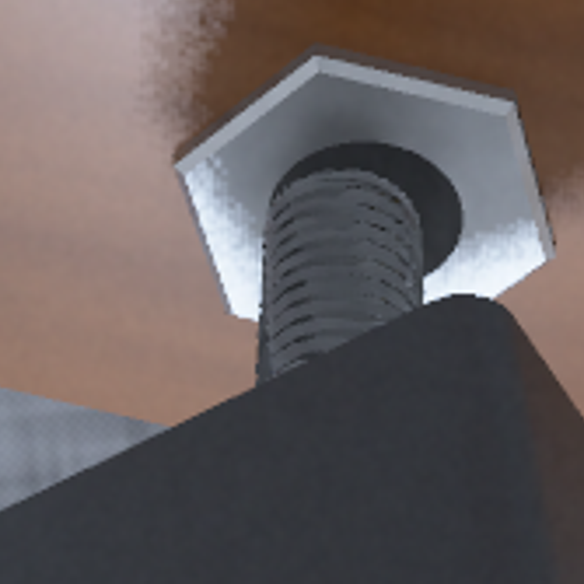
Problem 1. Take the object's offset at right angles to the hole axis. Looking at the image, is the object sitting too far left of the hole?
Yes
